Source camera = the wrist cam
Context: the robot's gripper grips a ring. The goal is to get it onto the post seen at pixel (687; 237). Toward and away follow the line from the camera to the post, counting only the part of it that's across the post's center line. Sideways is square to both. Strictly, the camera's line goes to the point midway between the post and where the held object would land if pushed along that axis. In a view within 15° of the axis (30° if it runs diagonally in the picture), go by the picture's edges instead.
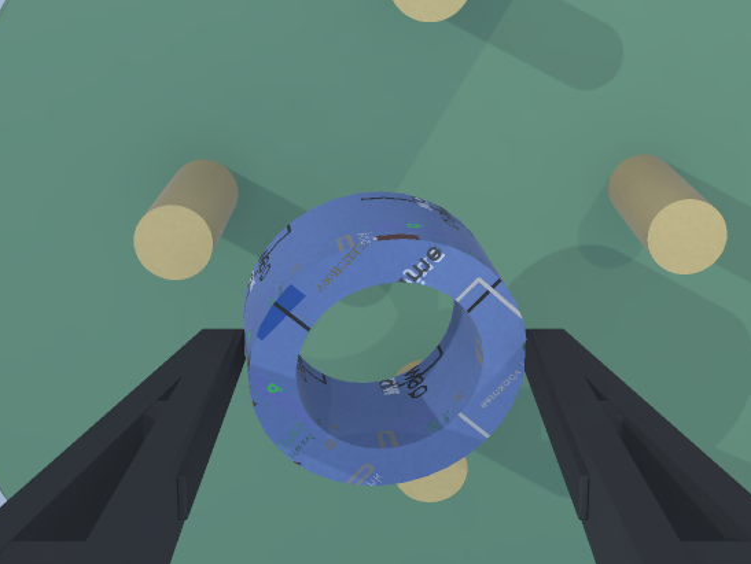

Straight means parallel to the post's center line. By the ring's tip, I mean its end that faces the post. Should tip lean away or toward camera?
away

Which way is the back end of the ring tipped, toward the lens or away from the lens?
Away from the lens

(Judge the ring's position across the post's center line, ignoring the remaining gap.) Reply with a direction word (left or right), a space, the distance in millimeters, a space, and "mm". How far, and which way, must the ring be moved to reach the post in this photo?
right 41.9 mm

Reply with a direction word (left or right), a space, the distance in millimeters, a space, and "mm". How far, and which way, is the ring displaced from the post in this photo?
left 41.9 mm

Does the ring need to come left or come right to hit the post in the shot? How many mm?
Right, 41.9 mm

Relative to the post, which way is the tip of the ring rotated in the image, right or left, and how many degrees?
Left, 7 degrees

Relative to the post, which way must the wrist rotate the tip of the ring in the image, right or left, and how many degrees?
Right, 7 degrees
